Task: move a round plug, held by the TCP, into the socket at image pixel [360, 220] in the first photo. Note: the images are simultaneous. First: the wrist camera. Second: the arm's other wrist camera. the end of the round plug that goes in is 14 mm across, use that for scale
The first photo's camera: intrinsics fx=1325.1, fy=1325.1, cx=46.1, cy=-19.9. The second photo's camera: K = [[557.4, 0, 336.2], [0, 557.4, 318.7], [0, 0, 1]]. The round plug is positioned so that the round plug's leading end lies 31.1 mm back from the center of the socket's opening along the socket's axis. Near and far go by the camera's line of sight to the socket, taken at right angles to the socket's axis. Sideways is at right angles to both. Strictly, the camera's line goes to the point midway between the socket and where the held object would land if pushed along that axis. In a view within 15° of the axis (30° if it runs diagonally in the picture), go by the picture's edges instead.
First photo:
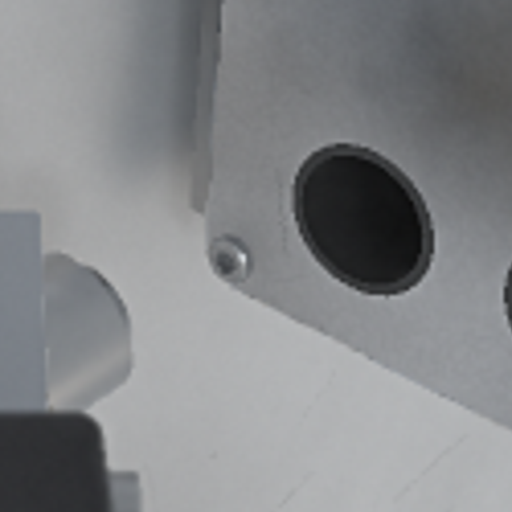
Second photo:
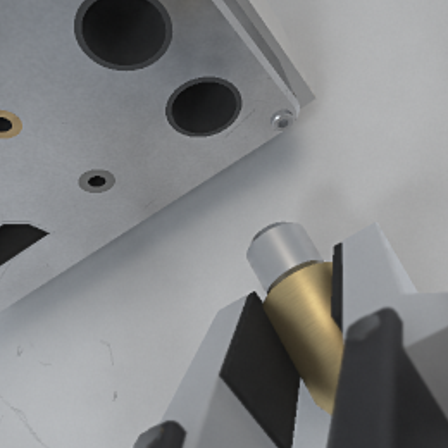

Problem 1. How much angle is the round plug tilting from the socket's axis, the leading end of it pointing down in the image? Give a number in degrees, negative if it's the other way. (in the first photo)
0
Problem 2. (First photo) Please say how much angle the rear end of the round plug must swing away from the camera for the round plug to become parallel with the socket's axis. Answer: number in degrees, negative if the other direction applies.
-8
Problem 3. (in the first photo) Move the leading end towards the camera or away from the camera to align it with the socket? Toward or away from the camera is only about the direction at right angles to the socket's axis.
Towards
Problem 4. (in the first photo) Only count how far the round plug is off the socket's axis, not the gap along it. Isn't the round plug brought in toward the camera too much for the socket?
No
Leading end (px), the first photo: [96, 309]
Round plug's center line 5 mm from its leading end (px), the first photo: [57, 335]
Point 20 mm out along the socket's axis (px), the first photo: [249, 298]
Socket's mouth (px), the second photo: [204, 108]
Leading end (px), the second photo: [271, 236]
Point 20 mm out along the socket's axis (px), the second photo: [230, 178]
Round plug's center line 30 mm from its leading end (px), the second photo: [339, 352]
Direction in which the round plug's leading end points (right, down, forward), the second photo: [-0.49, -0.82, 0.30]
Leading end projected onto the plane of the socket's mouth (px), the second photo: [230, 130]
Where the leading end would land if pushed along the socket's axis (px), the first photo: [284, 191]
